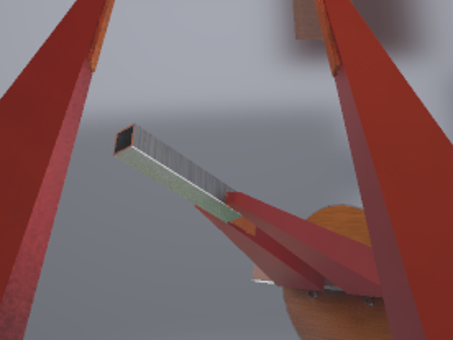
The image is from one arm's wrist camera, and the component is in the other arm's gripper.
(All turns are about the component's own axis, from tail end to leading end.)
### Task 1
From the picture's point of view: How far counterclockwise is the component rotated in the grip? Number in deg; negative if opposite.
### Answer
17.4
